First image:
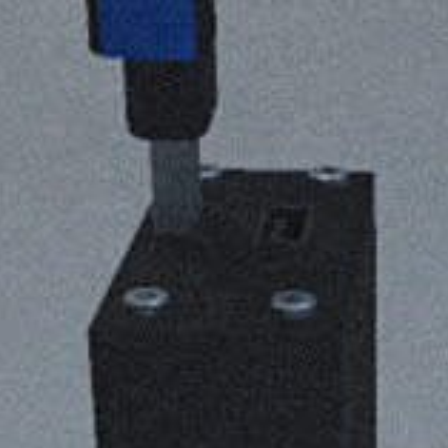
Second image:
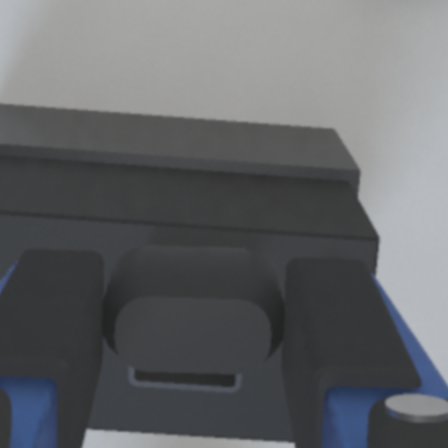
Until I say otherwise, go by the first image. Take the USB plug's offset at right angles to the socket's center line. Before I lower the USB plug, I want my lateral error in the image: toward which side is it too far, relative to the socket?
The left.

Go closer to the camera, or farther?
Closer.

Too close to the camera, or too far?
Too far.
